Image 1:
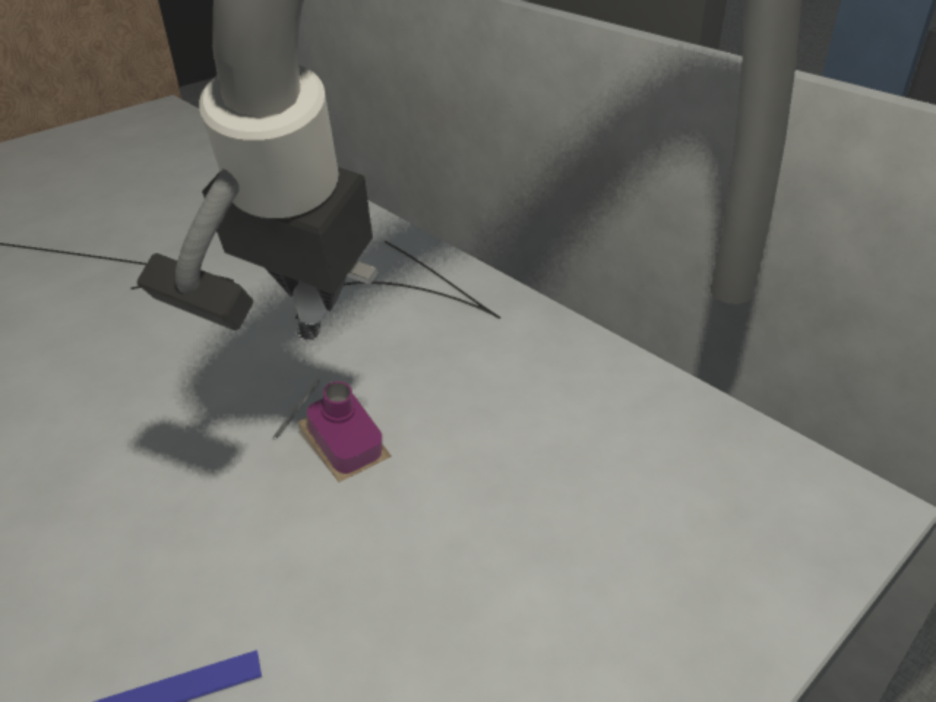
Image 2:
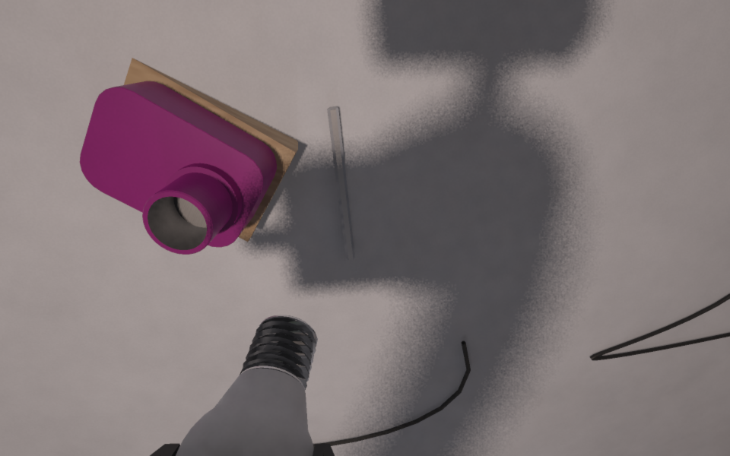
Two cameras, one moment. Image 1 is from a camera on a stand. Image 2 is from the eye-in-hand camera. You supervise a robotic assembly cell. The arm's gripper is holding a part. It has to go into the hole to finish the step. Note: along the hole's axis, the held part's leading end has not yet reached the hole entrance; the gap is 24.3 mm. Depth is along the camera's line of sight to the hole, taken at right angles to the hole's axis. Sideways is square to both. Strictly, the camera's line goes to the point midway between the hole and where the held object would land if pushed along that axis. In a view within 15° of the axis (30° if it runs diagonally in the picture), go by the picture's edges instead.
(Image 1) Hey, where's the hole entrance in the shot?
[337, 392]

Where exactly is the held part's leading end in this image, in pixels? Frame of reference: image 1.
[308, 333]

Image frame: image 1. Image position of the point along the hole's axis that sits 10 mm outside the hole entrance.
[337, 383]

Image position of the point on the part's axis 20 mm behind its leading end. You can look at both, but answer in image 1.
[310, 313]

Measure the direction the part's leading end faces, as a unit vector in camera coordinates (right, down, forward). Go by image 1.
[-0.22, 0.75, 0.63]

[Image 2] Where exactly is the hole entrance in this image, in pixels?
[177, 224]

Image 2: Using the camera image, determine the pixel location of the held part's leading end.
[287, 334]

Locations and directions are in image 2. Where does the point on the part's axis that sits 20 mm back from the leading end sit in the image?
[267, 401]

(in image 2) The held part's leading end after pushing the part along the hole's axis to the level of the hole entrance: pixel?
[303, 285]

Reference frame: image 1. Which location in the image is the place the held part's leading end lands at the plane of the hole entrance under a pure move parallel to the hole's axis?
[309, 354]

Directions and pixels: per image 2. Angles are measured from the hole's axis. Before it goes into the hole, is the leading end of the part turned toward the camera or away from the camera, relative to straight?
toward

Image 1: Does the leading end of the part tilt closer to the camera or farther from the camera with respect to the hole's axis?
closer

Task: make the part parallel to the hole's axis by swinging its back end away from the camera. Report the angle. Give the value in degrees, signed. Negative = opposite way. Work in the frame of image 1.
-7.0

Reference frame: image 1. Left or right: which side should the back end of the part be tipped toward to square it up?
Left
